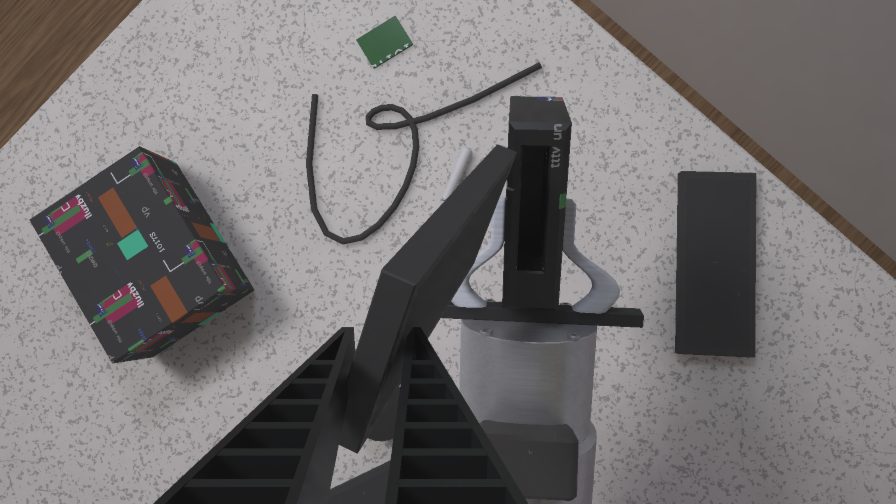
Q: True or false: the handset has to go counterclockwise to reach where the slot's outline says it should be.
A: True.
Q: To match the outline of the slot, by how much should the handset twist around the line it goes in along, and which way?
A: Anticlockwise, 18.4°.
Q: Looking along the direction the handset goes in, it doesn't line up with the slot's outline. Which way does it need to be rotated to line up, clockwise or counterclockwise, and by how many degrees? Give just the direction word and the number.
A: counterclockwise 18.4
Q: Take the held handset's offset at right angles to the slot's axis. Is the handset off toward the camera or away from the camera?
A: toward the camera
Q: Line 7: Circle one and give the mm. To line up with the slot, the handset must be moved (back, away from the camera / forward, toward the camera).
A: Back, away from the camera, 2.8 mm
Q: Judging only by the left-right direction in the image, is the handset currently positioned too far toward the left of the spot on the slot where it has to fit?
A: Yes
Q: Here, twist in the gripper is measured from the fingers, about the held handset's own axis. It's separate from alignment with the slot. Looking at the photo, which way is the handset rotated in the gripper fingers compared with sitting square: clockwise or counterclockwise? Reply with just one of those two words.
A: clockwise
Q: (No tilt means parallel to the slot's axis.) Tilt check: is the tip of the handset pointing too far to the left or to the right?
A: right
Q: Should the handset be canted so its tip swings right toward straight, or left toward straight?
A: Left
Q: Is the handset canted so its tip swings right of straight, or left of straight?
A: Right
